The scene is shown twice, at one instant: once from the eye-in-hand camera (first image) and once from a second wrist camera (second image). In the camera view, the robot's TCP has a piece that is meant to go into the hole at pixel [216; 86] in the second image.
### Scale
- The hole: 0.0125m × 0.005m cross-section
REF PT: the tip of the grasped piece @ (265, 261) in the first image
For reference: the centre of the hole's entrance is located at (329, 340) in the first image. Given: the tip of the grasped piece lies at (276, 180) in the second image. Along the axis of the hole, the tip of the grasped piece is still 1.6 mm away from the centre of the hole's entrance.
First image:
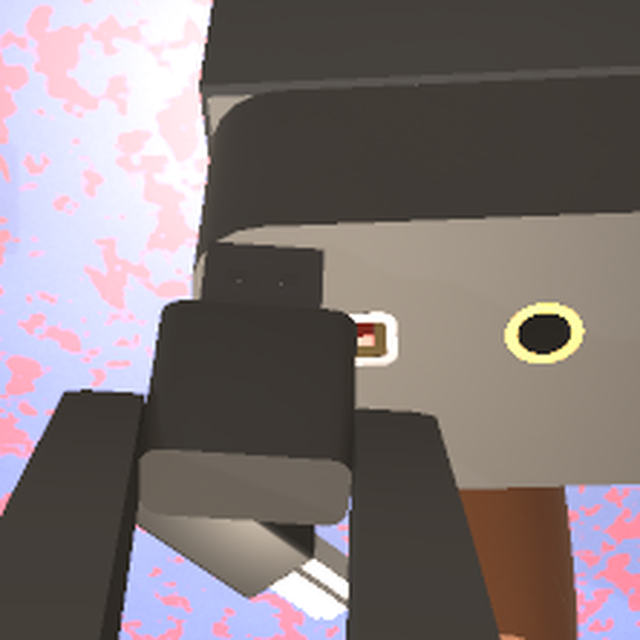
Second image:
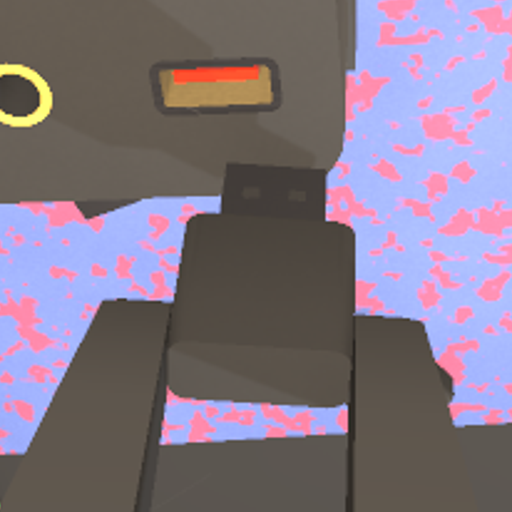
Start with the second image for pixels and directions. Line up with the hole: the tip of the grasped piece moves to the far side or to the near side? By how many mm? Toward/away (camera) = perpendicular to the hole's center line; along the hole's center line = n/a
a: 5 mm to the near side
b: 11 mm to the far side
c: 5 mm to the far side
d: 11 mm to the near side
d
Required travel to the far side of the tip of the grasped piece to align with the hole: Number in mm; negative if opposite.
-11
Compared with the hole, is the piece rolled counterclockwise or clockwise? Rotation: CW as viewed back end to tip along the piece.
clockwise
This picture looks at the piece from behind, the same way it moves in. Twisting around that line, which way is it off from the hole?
Clockwise.
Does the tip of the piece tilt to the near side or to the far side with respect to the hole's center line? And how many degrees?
0.0 deg
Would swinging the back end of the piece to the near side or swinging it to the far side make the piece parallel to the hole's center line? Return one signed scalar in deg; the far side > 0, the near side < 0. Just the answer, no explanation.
0.0
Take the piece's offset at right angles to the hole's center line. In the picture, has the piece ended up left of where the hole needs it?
No
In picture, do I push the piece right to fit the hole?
No
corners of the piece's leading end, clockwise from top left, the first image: (207, 239), (324, 247), (321, 282), (206, 274)
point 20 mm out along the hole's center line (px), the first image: (324, 469)
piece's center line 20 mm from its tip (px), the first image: (253, 390)
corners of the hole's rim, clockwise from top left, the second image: (158, 70), (268, 65), (272, 103), (165, 107)
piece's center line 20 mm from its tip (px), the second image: (266, 291)
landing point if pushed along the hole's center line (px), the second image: (276, 172)
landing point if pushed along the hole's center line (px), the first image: (265, 252)
